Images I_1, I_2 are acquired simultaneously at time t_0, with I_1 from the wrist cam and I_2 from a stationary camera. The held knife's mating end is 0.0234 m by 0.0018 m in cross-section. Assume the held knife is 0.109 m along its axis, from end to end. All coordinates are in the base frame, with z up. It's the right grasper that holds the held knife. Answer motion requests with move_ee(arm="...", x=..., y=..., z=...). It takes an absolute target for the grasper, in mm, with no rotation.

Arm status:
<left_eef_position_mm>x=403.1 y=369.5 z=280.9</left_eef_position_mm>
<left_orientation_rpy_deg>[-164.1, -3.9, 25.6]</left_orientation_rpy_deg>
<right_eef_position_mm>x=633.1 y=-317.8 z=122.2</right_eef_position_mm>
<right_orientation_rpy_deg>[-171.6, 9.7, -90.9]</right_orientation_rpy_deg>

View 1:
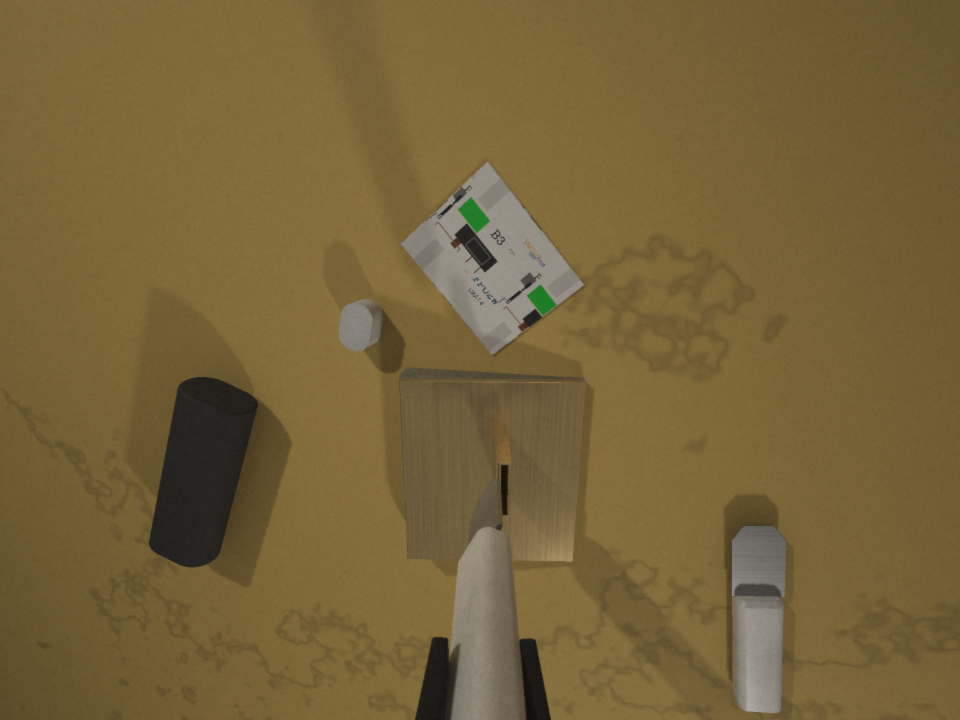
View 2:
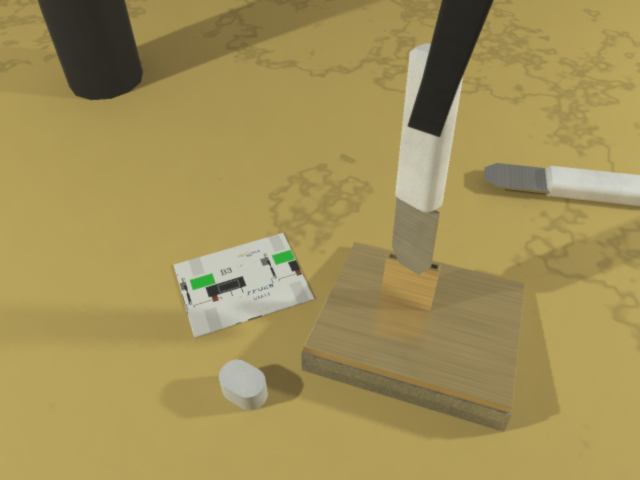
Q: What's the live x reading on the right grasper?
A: 633.1 mm
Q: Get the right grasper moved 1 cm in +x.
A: move_ee(arm="right", x=643.1, y=-317.8, z=122.2)
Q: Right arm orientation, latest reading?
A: [-171.6, 9.7, -90.9]
